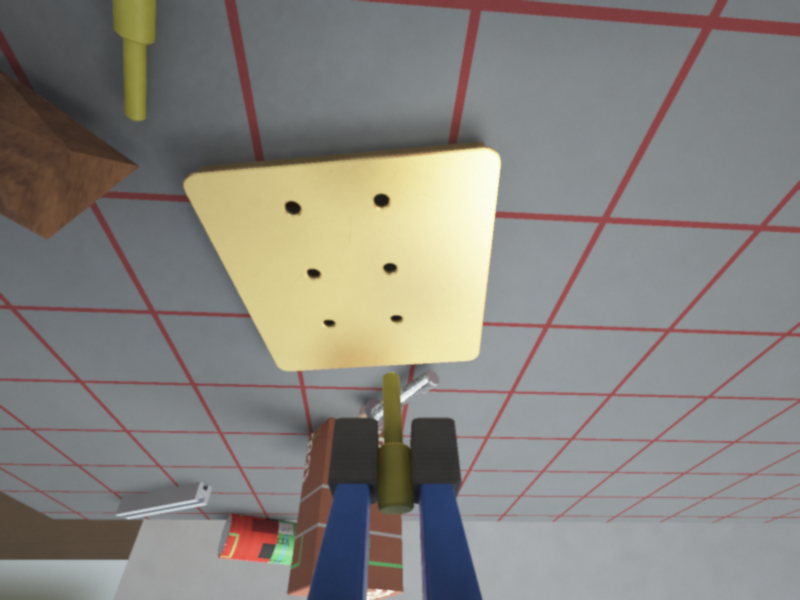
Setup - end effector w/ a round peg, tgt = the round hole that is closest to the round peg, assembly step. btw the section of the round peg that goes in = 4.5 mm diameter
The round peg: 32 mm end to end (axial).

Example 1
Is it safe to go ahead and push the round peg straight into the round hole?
Yes. It's lined up and straight, so slide it straight in.
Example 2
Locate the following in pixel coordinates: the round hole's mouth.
(389, 269)
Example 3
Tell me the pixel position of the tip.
(390, 374)
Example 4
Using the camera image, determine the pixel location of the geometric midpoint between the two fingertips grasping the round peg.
(394, 430)
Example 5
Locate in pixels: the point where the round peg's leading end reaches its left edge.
(385, 375)
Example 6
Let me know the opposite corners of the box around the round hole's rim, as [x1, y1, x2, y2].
[382, 263, 397, 274]
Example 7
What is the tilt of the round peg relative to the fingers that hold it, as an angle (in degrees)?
3 deg
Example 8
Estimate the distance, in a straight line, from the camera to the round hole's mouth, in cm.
13.2 cm
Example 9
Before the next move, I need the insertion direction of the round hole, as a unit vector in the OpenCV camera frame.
[-0.01, -0.72, 0.69]
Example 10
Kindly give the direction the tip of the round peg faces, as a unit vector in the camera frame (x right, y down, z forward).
[-0.04, -0.74, 0.67]
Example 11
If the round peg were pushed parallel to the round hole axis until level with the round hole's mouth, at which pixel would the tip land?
(390, 269)
